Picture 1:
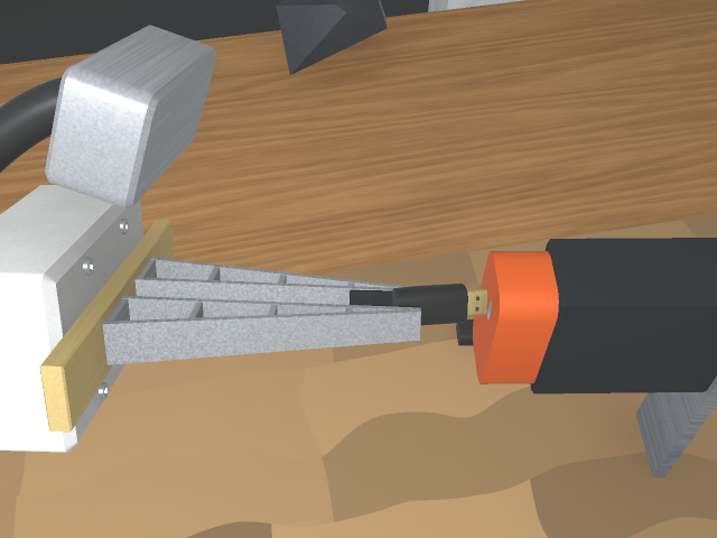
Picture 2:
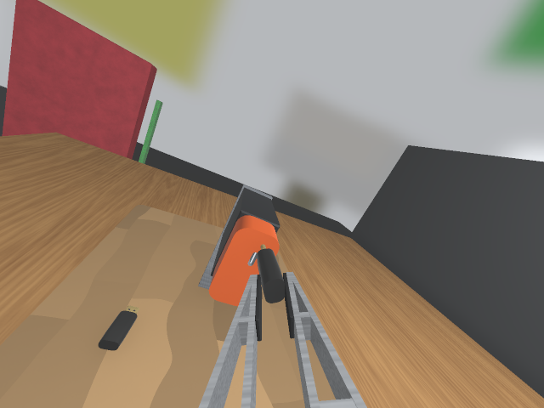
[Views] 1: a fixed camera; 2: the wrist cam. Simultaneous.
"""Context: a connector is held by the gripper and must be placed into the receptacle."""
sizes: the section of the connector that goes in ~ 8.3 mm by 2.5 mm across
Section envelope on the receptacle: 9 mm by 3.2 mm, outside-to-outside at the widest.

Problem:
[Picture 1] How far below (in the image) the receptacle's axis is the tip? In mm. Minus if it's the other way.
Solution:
-3

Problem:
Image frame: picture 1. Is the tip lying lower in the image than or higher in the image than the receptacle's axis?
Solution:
higher

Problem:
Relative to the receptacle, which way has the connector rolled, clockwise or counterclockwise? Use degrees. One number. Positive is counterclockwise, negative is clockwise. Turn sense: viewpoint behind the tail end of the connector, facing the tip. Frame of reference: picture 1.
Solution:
29

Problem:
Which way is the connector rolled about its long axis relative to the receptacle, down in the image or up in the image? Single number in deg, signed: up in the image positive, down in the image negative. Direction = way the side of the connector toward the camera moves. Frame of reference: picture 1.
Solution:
29

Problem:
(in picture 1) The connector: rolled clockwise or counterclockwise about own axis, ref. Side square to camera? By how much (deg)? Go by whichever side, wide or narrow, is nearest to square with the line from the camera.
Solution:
clockwise, 25°

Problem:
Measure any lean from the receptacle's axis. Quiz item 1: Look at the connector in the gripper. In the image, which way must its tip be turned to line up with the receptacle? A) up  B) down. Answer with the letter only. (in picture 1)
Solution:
B

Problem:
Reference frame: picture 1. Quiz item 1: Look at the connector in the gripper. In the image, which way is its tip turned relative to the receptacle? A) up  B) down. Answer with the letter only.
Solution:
A

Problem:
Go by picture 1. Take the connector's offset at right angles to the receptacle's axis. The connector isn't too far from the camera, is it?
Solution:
No, it isn't.

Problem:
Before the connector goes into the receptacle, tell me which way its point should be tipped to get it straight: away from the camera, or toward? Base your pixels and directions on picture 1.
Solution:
Toward
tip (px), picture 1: (486, 301)
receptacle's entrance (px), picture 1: (489, 310)
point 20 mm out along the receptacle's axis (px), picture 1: (426, 311)
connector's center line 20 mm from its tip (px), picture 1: (423, 305)
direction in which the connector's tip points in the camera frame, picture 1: [0.99, -0.06, 0.11]
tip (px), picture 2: (263, 250)
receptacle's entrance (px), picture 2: (252, 259)
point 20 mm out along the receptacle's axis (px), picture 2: (253, 285)
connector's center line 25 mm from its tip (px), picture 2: (272, 284)
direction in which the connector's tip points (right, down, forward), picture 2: [-0.20, -0.32, 0.93]
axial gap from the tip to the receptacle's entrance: 2 mm
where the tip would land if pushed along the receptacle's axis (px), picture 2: (263, 248)
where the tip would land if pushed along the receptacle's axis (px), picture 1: (493, 301)
